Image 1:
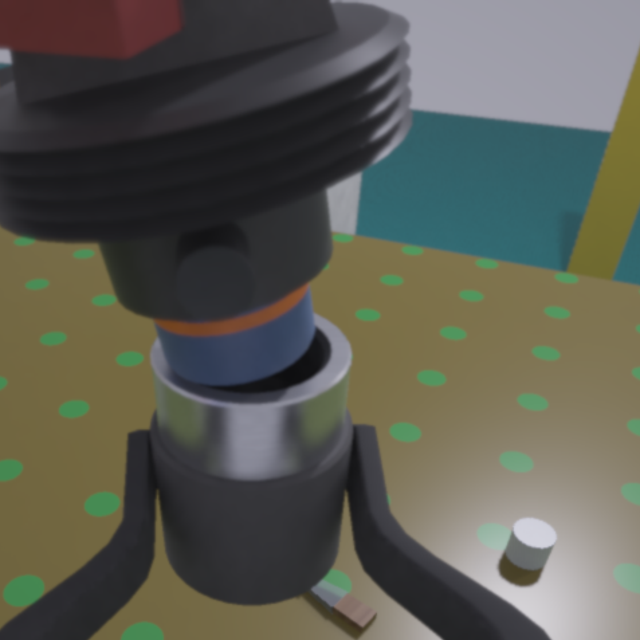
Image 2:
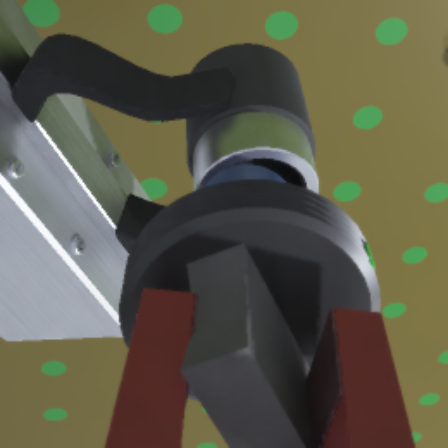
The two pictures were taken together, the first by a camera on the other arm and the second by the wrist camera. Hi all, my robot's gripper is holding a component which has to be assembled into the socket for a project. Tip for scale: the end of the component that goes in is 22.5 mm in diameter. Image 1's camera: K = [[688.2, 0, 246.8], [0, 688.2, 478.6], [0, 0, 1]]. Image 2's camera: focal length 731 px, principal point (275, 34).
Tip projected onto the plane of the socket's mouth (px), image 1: (240, 356)
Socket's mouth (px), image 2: (257, 195)
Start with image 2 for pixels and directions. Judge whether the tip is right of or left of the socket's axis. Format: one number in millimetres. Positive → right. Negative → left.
-3
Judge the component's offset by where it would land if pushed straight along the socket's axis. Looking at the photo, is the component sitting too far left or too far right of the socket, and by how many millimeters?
Too far left, 3 mm
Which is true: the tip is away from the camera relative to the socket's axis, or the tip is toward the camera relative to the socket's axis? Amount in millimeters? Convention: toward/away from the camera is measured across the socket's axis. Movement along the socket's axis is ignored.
Toward, 1 mm
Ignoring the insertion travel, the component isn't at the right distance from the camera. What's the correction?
Move it farther from the camera.
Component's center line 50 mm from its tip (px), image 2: (254, 373)
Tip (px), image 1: (240, 342)
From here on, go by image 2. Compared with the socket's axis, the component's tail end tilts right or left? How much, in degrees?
Left, 2.3°
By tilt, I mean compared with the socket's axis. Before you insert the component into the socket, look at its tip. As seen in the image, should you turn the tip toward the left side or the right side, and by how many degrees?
The left side, 2.3 degrees
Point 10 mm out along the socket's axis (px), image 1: (250, 286)
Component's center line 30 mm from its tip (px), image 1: (191, 125)
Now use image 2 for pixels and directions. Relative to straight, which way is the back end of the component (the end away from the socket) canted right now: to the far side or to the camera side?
Camera side
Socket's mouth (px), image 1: (250, 347)
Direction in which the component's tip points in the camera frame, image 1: [0.19, 0.73, 0.65]
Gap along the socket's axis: 2 mm
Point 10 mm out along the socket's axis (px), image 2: (261, 227)
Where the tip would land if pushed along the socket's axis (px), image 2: (245, 194)
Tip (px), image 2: (245, 201)
